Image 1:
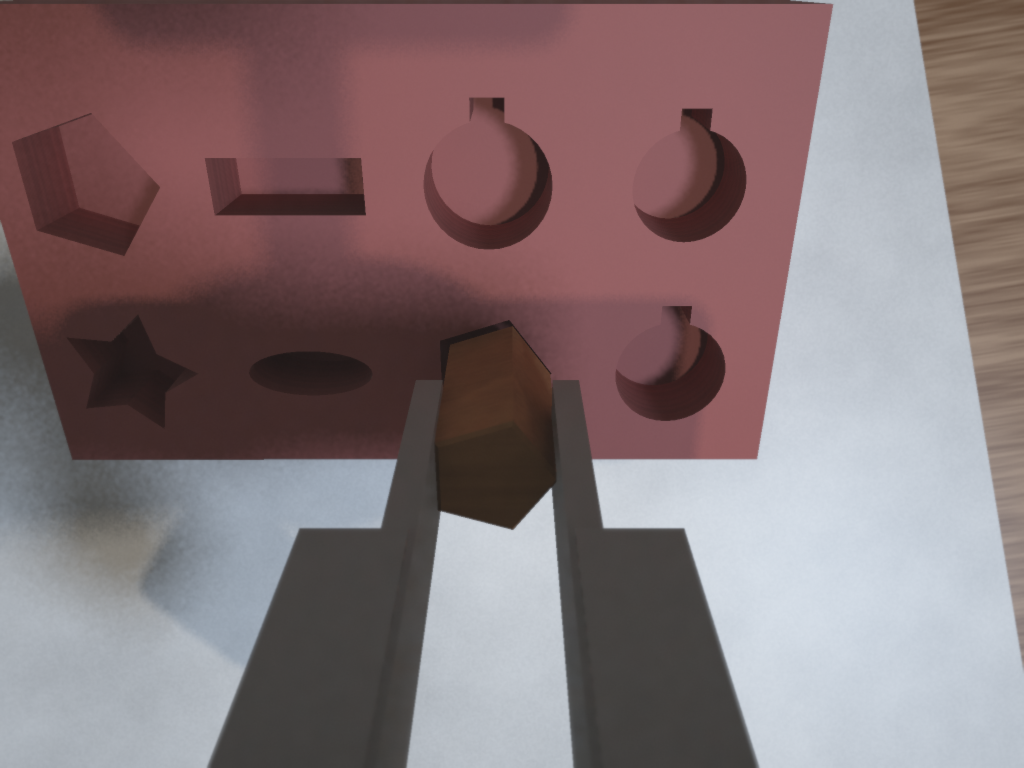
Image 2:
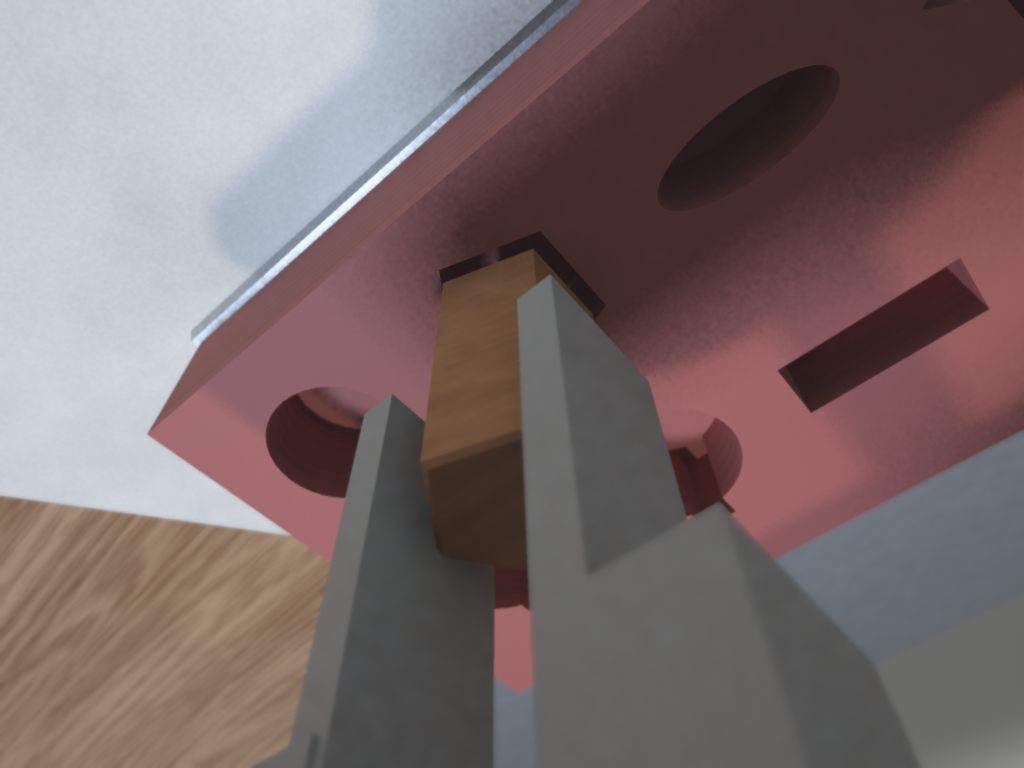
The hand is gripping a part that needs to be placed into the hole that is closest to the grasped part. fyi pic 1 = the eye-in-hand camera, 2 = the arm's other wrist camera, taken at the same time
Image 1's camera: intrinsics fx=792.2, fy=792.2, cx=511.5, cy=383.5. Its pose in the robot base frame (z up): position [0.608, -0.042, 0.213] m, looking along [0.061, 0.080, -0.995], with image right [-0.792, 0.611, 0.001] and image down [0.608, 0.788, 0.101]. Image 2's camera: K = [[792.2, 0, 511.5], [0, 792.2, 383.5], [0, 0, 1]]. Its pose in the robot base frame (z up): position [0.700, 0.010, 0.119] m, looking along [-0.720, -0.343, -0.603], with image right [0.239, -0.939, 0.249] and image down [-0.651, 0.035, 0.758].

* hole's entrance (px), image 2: (517, 311)
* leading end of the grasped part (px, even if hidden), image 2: (513, 317)
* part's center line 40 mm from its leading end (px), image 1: (491, 474)
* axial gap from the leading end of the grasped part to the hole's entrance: 0.2 mm
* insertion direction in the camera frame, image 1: [0.00, -0.46, 0.89]
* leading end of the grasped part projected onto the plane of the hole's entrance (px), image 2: (513, 317)
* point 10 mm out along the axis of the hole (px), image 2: (518, 346)
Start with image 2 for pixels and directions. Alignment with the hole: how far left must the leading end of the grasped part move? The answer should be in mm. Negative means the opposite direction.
-0.7
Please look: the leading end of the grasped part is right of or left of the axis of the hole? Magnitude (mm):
left, 0.7 mm
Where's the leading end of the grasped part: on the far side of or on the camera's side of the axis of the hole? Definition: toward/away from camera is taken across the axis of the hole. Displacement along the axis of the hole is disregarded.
far side
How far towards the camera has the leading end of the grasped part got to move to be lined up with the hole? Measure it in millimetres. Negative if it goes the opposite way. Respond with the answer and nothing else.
+0.9
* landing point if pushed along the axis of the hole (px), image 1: (495, 372)
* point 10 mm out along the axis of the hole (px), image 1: (489, 394)
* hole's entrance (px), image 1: (490, 373)
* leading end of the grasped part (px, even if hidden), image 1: (495, 372)
